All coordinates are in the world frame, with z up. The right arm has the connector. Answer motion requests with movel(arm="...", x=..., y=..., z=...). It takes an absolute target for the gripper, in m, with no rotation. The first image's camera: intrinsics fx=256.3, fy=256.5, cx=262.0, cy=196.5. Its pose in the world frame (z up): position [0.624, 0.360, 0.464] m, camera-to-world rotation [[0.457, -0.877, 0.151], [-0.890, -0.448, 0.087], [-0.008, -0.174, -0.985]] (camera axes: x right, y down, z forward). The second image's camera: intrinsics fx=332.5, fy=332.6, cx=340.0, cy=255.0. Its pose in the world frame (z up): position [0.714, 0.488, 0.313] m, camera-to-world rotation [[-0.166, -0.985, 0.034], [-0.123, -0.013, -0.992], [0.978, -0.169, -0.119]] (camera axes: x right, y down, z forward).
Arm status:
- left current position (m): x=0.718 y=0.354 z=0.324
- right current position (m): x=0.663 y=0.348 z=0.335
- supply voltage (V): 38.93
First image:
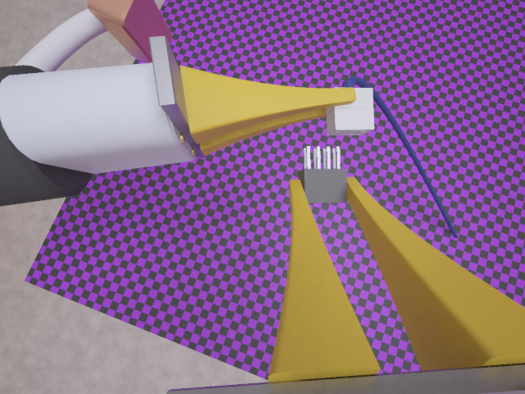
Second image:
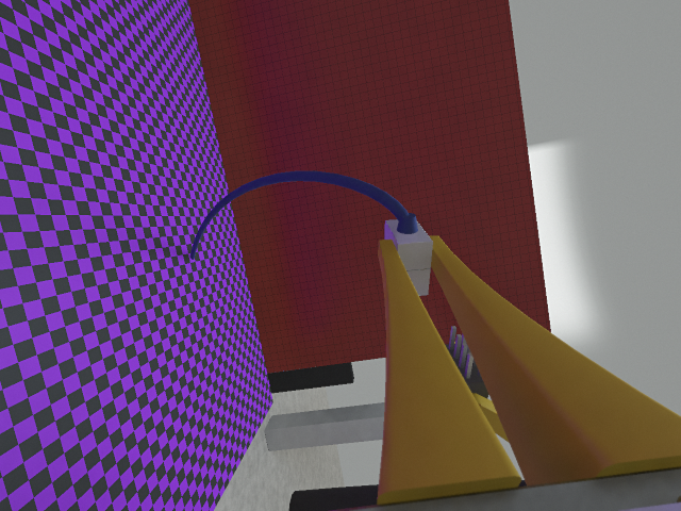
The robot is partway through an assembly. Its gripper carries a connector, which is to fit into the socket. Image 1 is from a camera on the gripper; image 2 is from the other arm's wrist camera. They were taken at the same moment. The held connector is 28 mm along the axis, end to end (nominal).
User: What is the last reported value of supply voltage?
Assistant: 38.93 V
